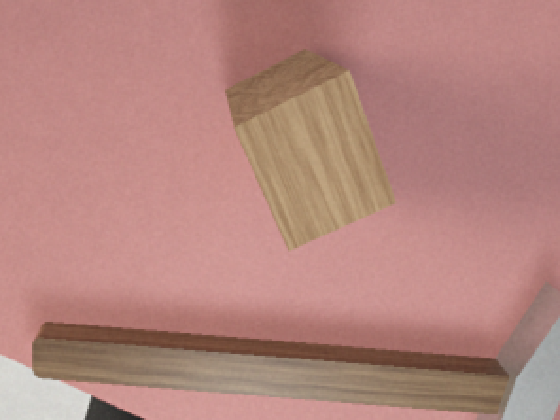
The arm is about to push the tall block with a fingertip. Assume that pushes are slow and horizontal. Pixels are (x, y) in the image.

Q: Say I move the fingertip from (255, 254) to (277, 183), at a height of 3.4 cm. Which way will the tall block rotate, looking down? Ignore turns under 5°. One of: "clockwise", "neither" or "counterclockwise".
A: neither
